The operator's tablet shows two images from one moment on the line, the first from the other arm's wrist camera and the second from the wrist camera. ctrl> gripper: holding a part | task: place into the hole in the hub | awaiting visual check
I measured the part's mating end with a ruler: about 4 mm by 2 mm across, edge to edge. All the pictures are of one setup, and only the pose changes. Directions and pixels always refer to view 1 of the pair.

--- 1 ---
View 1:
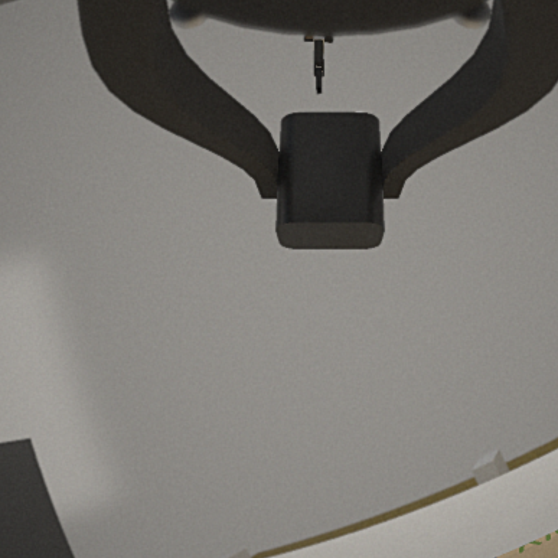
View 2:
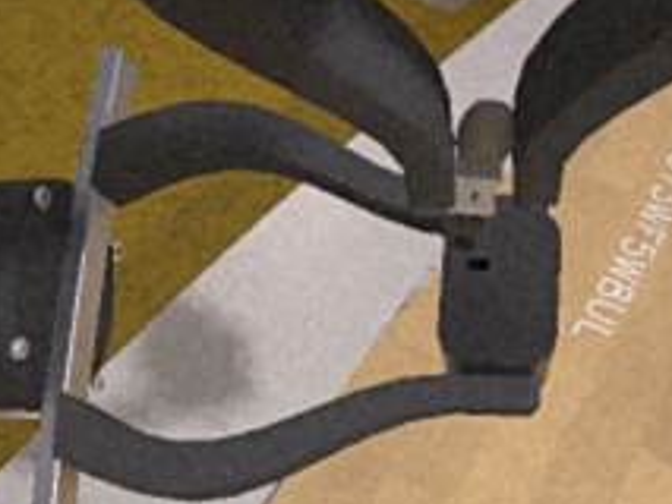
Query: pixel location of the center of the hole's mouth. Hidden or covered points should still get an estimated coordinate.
[318, 123]

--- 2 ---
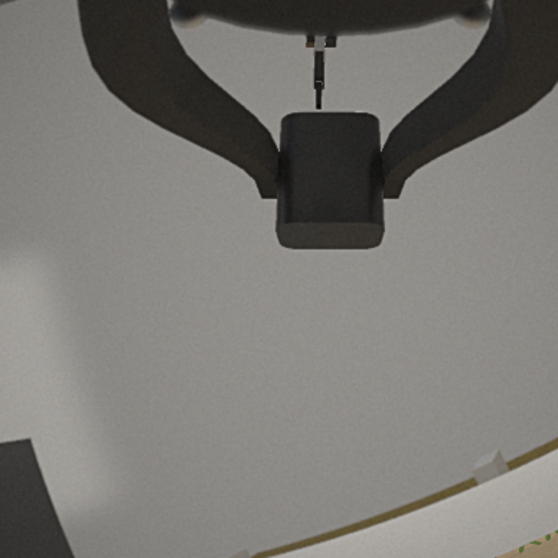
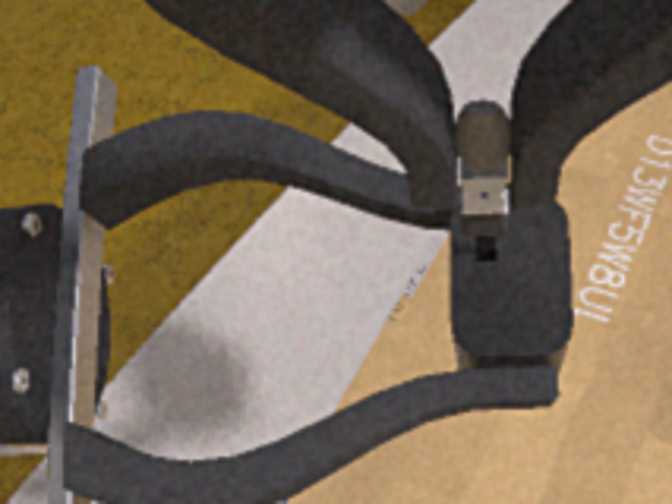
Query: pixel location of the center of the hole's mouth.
[318, 123]

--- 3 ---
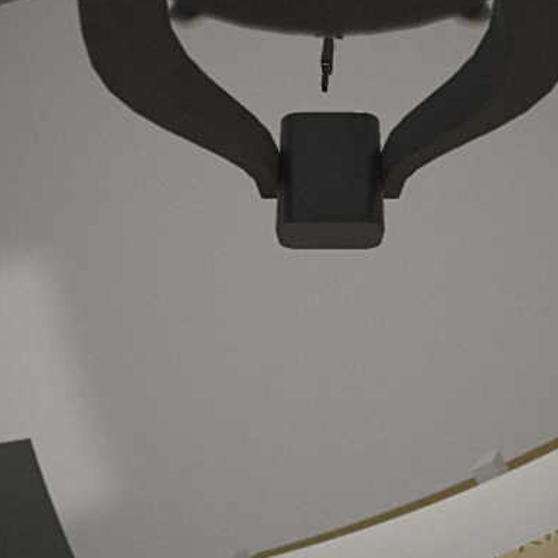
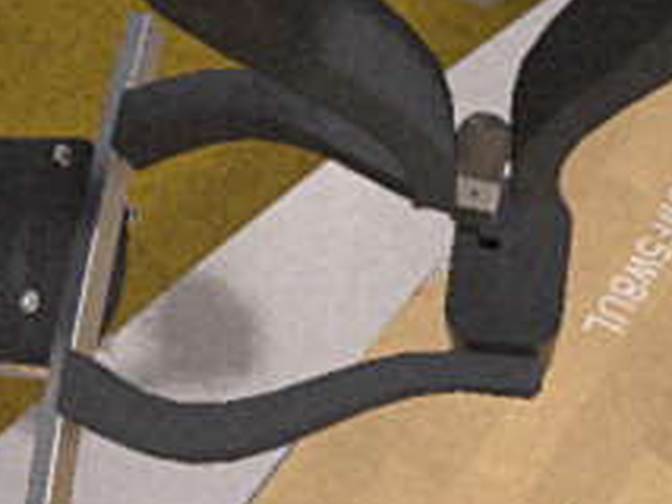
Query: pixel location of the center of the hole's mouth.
[318, 123]

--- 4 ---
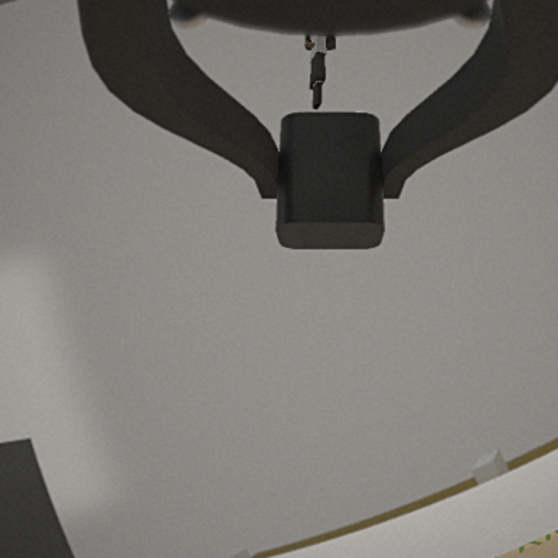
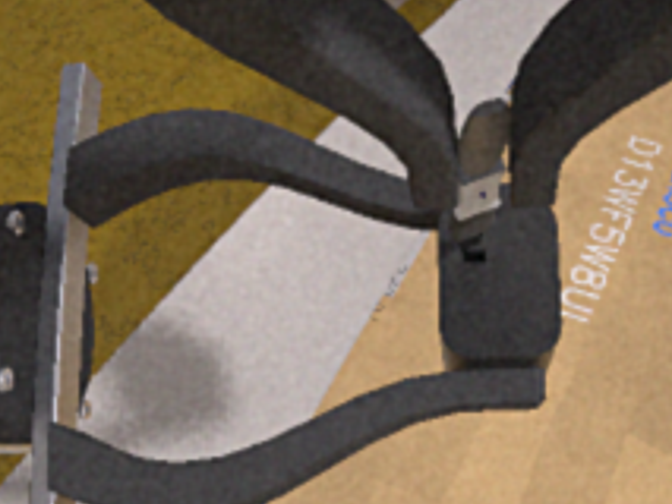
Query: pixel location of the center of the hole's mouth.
[318, 123]

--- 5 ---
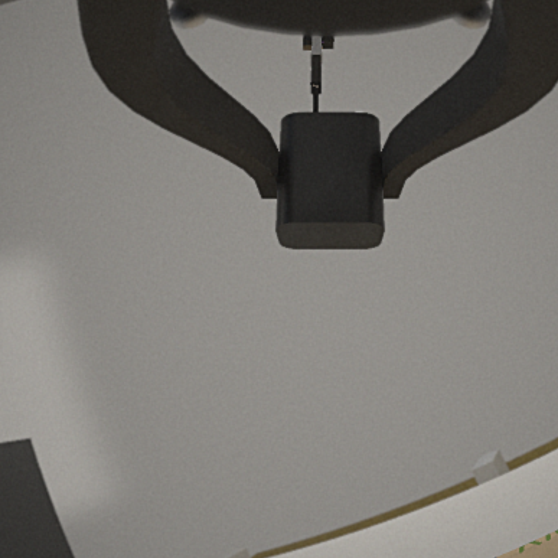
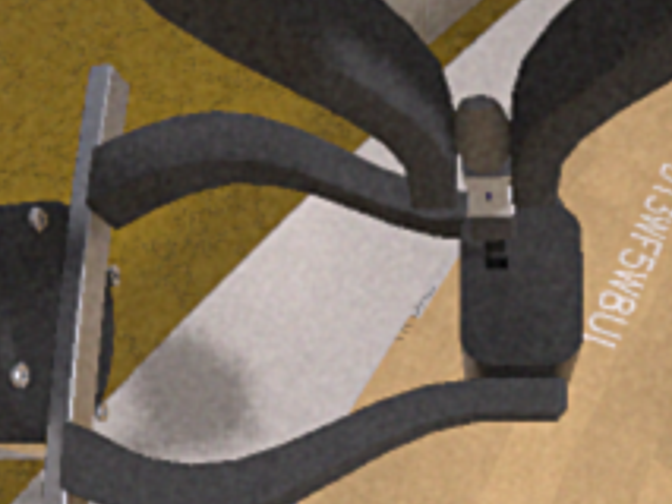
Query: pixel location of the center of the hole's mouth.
[318, 123]

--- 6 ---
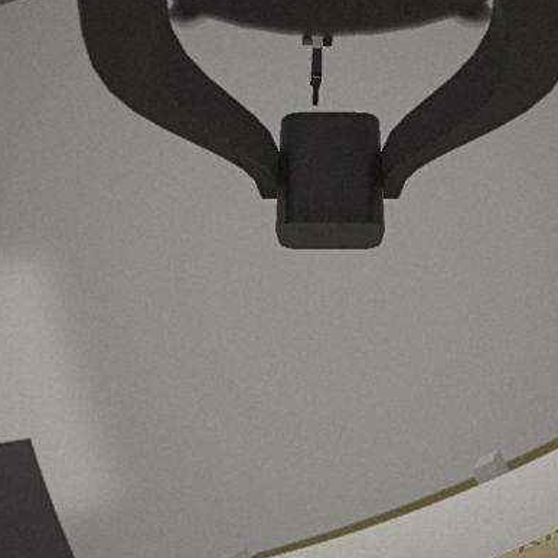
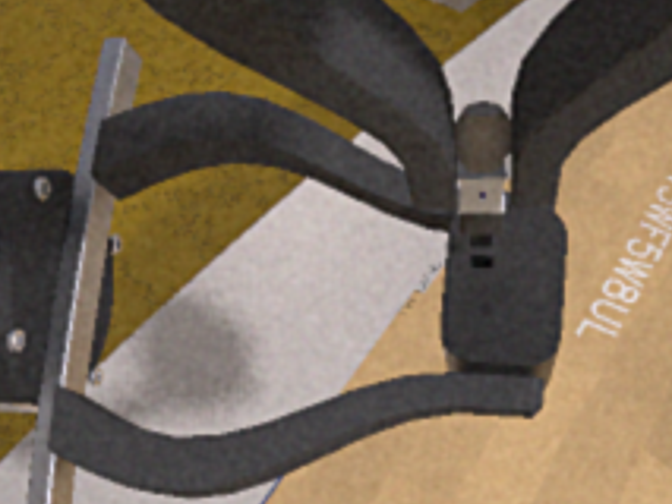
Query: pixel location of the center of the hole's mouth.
[318, 123]
